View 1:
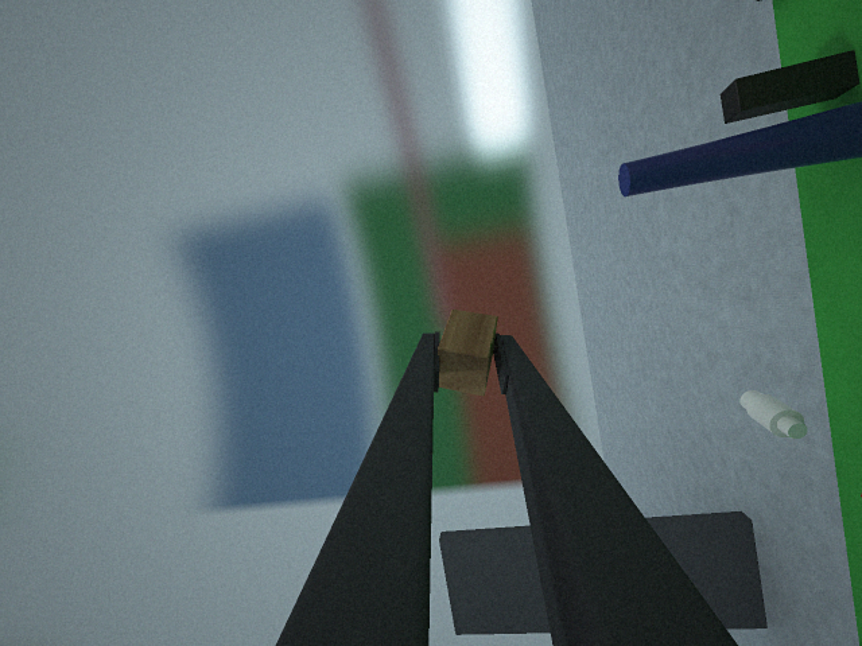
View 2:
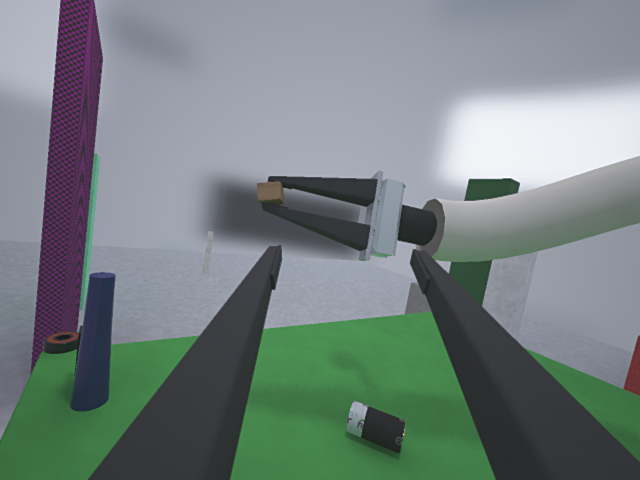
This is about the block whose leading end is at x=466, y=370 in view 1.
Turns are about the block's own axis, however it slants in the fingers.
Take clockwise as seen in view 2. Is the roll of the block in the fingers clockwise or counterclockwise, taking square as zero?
counterclockwise

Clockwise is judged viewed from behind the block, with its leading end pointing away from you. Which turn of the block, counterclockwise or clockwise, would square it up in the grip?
counterclockwise

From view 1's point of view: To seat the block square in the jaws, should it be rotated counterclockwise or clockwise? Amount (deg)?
counterclockwise, 13.8°

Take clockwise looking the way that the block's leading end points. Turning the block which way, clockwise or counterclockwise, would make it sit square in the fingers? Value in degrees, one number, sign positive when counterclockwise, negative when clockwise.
13.8
